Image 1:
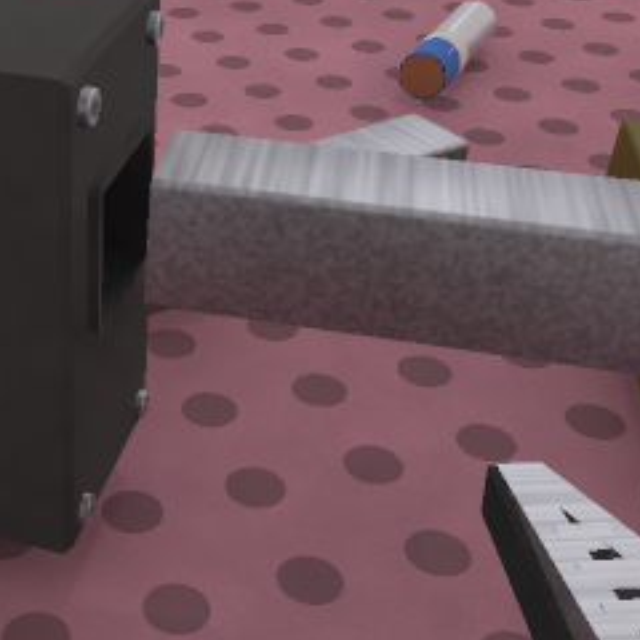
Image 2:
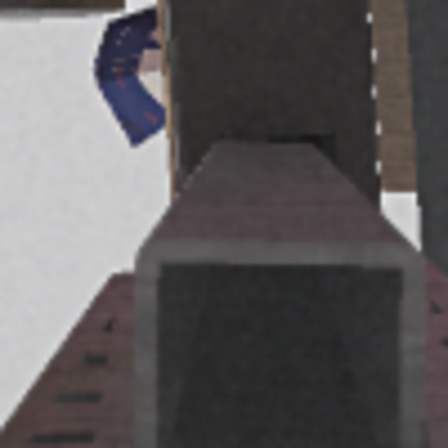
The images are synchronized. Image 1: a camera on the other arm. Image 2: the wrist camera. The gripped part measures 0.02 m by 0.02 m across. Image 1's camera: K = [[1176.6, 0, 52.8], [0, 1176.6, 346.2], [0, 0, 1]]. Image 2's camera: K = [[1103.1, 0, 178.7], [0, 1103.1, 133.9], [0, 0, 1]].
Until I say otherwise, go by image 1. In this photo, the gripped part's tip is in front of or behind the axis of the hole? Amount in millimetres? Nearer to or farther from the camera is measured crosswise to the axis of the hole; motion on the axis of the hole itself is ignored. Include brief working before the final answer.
Tip at [160, 215], hole at [126, 226]
Gap along the axis ≈ 3.6 mm
Pushed straight in, it lands at [136, 211]
Its miss has a component of 7.2 px away from the viewer
Scale that way ≈ 1.79 px/mm
Offset = 7.2 / 1.79 = 4.0 mm
=> behind, 4.0 mm

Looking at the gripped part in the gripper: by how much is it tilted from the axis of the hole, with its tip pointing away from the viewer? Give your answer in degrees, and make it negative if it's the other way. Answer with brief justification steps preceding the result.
If it were straight, the gripped part would be seen about 76° from end-on
It's seen about 82° from end-on
Its tail end leans 82 - 76 = 6° away from the viewer, so its tip points toward the viewer
=> -6

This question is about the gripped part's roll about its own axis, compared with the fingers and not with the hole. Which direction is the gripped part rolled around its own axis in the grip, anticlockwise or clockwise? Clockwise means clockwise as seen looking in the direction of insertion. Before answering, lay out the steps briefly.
Across its tip, its midline runs from [155, 276] to [164, 151]
Square in the fingers, that would run from [156, 273] to [163, 153]
So it's rolled about 4° clockwise
=> clockwise

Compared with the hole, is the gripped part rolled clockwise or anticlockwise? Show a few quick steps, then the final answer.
Across its tip, its midline runs from [155, 276] to [164, 151]
Matched to the hole, that would run from [156, 273] to [163, 153]
So it's rolled about 4° clockwise
=> clockwise
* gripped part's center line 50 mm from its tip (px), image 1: [521, 261]
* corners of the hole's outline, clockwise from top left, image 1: [151, 127], [146, 253], [101, 326], [102, 193]
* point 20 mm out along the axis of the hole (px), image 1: [264, 250]
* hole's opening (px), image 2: [285, 191]
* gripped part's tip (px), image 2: [263, 194]
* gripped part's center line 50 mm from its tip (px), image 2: [266, 229]
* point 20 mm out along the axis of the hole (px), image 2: [300, 202]
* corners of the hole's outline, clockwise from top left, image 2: [226, 140], [336, 132], [343, 241], [234, 249]
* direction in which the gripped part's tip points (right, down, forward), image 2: [0.07, -0.04, 1.00]
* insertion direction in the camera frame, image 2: [-0.04, -0.05, 1.00]
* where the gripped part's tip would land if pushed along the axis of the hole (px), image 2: [261, 192]

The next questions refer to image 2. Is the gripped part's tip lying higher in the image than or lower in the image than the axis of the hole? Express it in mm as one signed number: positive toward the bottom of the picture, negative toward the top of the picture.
0.3
